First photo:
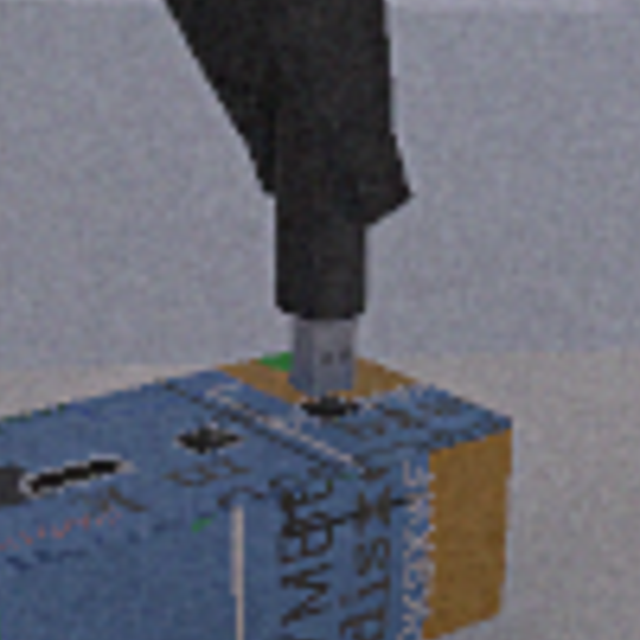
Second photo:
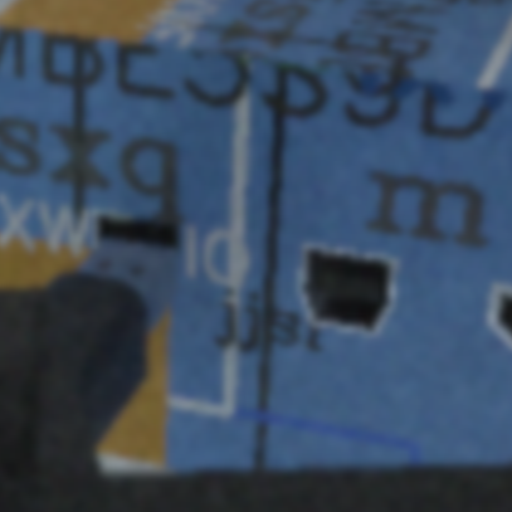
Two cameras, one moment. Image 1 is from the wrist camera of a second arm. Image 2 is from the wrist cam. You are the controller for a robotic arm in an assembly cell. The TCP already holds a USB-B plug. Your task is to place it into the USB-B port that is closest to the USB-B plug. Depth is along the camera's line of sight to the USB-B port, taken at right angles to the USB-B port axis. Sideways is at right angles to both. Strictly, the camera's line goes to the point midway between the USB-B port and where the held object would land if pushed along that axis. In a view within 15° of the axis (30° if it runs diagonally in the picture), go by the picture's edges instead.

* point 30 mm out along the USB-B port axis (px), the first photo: (332, 212)
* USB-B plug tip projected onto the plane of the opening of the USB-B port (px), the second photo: (152, 260)
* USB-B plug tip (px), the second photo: (140, 275)
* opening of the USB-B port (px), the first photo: (329, 407)
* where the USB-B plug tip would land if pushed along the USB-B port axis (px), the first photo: (319, 409)
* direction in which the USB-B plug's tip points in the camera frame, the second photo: [0.39, -0.50, 0.77]
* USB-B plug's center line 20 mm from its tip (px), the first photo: (321, 257)
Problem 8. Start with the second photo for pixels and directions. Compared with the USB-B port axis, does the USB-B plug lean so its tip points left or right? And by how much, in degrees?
0 degrees
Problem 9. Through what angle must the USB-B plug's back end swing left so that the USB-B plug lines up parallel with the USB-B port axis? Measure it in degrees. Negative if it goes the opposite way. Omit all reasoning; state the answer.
0
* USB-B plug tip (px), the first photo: (319, 387)
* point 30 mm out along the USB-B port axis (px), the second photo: (25, 395)
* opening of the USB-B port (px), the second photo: (135, 255)
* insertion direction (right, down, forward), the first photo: [-0.01, 0.92, 0.39]
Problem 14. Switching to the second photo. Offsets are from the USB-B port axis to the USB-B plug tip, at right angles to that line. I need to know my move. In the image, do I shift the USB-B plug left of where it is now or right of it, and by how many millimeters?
Left of it, 1.7 mm
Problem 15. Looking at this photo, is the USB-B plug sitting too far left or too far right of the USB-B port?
It's sitting too far right.
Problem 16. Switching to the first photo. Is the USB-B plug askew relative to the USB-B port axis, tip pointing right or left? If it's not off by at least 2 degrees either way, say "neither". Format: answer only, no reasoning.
neither
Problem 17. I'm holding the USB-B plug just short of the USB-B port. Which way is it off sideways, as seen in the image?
Left.
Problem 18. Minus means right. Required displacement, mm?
-1.6 mm
